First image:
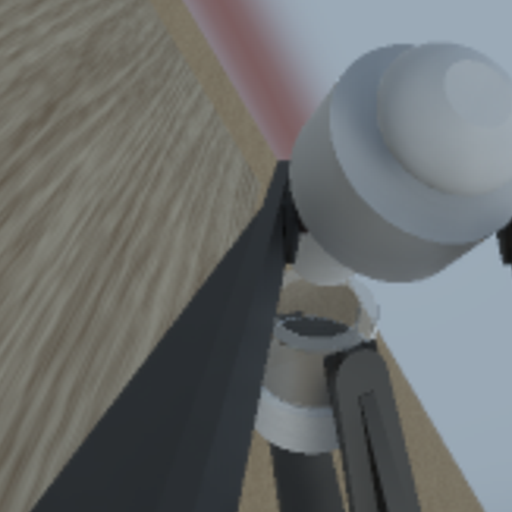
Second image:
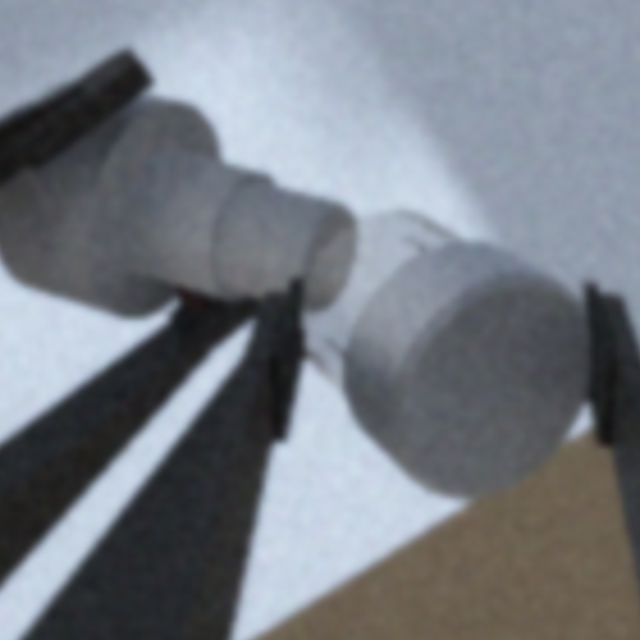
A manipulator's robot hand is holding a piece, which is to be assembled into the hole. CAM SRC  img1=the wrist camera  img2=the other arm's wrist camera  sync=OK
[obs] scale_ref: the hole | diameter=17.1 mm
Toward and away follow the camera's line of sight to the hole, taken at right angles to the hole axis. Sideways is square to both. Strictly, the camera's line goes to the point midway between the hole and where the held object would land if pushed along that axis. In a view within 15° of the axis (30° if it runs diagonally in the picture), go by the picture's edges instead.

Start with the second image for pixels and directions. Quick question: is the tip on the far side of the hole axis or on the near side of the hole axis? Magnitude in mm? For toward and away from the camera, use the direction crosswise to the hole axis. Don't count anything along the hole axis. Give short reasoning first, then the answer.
The second image: tip at (331, 259), hole at (381, 299)
The first image: tip at (321, 247), hole at (317, 306)
Let g be the gap along the axis, d the offset away from the second image's camera, and s the offset downward in the second image
s ≈ -0.2 mm
In the second image it looks 8.7 mm out along the axis: 0.61 g - 0.79 d = 8.7
In the first image it looks 10.9 mm out along the axis: 0.73 g + 0.17 d - 0.66 s = 10.9
Solving: g = 14.7 mm, d = 0.3 mm
Final answer: 0.3 mm to the far side

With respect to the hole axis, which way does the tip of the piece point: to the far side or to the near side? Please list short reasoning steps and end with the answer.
Tip at (331, 259)
50 mm back along its center line: (48, 180)
If it were straight, that would be at (196, 155)
The difference has a component of 121.7 px to the near side
At about 5.7 px/mm, that's 121.7 / 5.7 = 21.4 mm
Its back end leans asin(21.4 / 50) = 25° that way, so its tip points to the far side
Final answer: Far side

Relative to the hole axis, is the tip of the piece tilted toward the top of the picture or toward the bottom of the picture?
Up
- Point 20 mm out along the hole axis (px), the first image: (324, 226)
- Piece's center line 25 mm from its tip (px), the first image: (374, 195)
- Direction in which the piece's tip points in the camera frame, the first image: [-0.38, 0.48, 0.79]
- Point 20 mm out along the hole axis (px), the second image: (311, 245)
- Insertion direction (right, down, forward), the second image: [0.48, 0.30, -0.83]
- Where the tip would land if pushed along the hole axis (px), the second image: (383, 299)
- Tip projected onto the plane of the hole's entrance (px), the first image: (316, 305)
